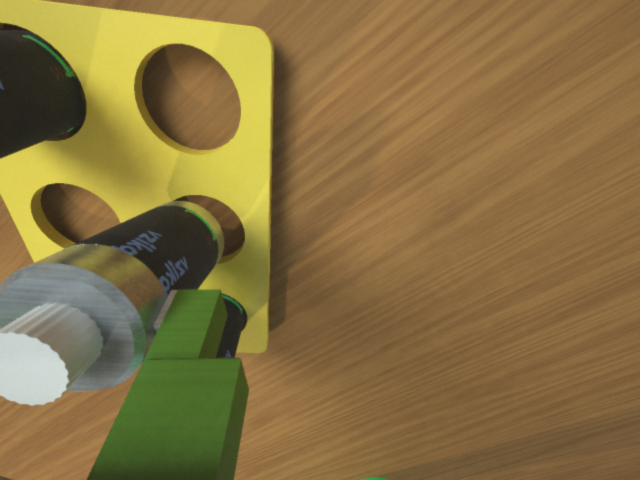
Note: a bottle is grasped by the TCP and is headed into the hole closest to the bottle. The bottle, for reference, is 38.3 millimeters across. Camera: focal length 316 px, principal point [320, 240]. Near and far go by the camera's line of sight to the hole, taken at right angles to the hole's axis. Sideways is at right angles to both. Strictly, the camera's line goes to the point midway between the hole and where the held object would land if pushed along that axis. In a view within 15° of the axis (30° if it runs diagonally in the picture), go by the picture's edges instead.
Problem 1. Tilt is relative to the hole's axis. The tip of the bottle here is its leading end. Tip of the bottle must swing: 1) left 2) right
1
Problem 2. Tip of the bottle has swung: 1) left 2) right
2
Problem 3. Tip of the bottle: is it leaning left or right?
Right.
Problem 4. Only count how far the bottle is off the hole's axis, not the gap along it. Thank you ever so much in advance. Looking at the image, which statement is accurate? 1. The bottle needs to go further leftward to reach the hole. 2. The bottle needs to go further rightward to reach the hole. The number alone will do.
2
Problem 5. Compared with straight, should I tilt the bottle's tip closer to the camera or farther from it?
Closer to the camera.
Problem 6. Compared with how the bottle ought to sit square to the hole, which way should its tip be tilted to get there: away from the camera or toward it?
Toward it
